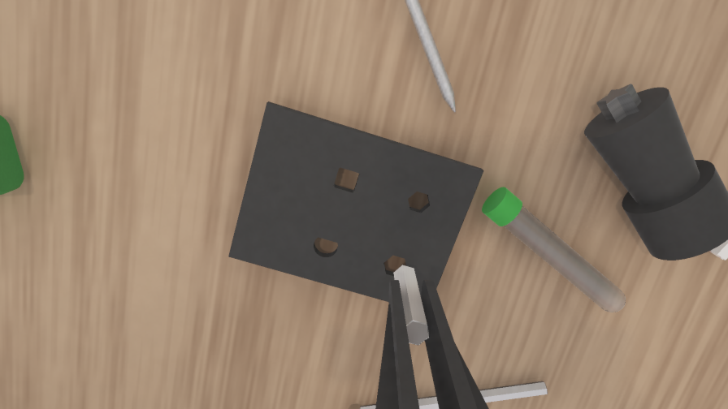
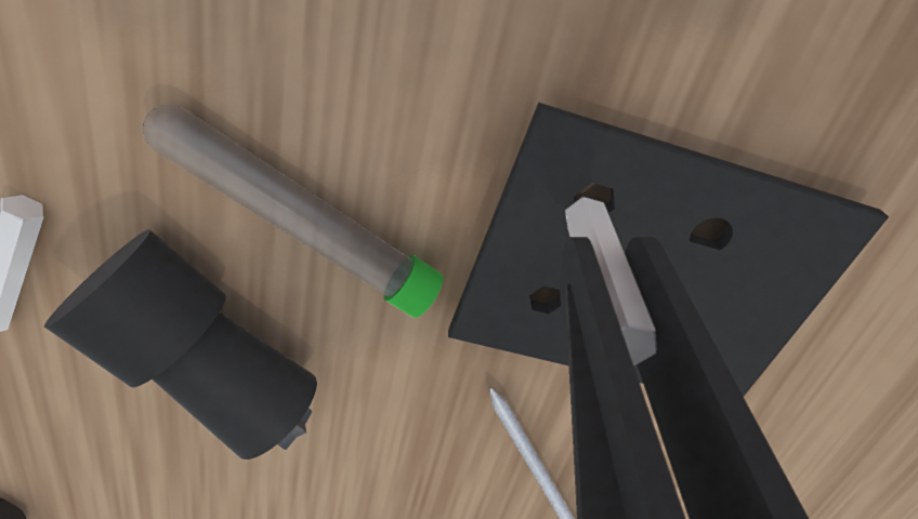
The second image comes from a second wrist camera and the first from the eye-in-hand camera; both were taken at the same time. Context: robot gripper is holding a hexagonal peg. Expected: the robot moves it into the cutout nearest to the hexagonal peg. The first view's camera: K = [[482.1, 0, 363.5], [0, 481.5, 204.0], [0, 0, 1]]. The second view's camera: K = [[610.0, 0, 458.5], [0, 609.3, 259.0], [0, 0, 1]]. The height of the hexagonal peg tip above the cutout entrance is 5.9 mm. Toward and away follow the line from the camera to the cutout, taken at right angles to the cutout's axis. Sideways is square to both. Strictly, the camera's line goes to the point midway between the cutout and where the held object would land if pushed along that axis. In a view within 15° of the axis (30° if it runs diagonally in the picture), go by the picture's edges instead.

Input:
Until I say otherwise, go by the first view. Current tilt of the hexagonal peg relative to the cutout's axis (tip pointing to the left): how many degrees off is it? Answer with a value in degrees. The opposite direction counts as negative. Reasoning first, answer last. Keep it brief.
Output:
Tip at (404, 275)
30 mm back along its center line: (413, 322)
If it were straight, that would be at (413, 322)
The difference has a component of 0.4 px to the right
At about 3.58 px/mm, that's 0.4 / 3.58 = 0.1 mm
Its tail end leans asin(0.1 / 30) = 0° that way
So: 0
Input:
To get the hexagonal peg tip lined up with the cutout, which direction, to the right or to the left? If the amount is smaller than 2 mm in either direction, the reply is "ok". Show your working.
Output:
Tip at (404, 275), cutout at (395, 266)
Gap along the axis ≈ 5.9 mm
Pushed straight in, it lands at (403, 267)
Its miss has a component of 7.8 px to the right
Scale that way ≈ 2.85 px/mm
Offset = 7.8 / 2.85 = 2.7 mm
So: Left
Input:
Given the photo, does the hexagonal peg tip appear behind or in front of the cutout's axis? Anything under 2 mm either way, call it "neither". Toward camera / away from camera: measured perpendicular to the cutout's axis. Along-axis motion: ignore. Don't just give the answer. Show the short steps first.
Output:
The first view: tip at (404, 275), cutout at (395, 266)
The second view: tip at (585, 215), cutout at (594, 202)
Let g be the gap along the axis, d the offset away from the first view's camera, and s the offset to the right in the first view
s ≈ 2.7 mm
In the first view it looks 3.4 mm out along the axis: 0.43 g + 0.9 d - 0.02 s = 3.4
In the second view it looks 1.5 mm out along the axis: 0.51 g - 0.83 d - 0.23 s = 1.5
Solving: g = 5.9 mm, d = 1.0 mm
So: neither
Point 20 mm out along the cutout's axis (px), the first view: (399, 293)
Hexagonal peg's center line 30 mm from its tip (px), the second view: (621, 319)
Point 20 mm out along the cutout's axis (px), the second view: (617, 260)
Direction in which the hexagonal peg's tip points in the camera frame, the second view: [0.00, -0.56, 0.83]
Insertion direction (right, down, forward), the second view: [0.00, -0.55, 0.83]
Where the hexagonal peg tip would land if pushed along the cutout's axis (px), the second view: (579, 200)
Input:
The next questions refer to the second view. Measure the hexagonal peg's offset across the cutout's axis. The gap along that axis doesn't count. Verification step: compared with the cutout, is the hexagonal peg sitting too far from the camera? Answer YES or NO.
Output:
NO
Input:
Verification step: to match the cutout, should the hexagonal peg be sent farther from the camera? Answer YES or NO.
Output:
YES
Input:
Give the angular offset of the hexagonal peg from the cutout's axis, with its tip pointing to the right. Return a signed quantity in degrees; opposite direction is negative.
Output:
0
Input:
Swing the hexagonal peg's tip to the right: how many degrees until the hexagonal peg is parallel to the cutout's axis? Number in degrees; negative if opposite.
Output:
0
